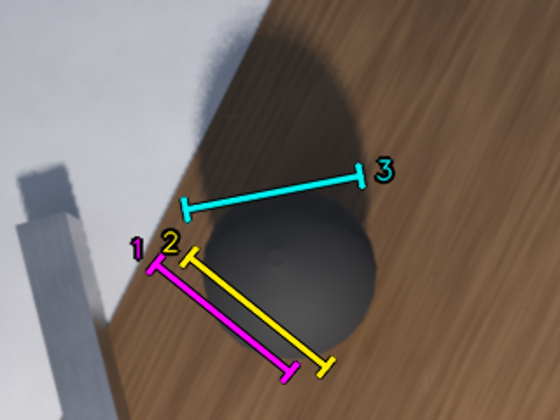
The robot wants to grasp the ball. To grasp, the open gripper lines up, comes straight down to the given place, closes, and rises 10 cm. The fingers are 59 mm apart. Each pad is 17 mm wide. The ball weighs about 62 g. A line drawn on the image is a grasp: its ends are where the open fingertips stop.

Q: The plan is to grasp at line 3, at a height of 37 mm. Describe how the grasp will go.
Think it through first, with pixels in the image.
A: Open fingertips: (185, 209) and (360, 176)
Way in: clear.
The fingers overlap it by 15 mm from their tips.
They meet a corner or a slope.
That's too steep for friction to hold.
Answer: It slips out of the fingers as they lift.
